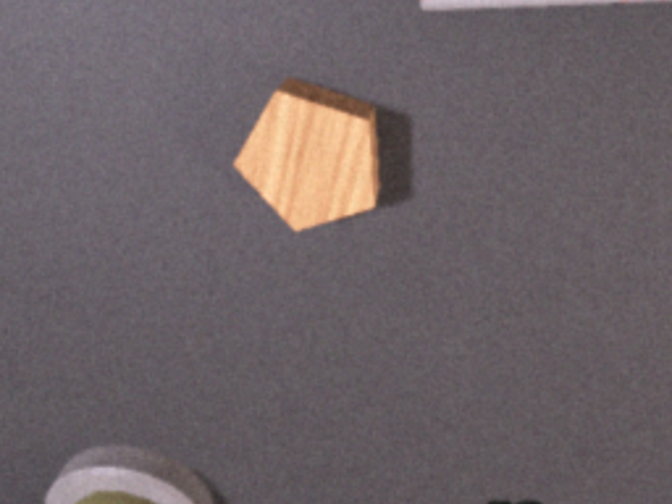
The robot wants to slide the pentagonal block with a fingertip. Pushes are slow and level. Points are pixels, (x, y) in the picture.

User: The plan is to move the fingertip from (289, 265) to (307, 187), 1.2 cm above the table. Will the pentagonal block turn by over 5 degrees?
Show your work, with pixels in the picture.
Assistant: In the picture, it goes mostly up.
The center of mass is at (314, 156).
The push's line passes through the center of mass.
Pushing up, through the center of mass, slides it with almost no turn.
Answer: No
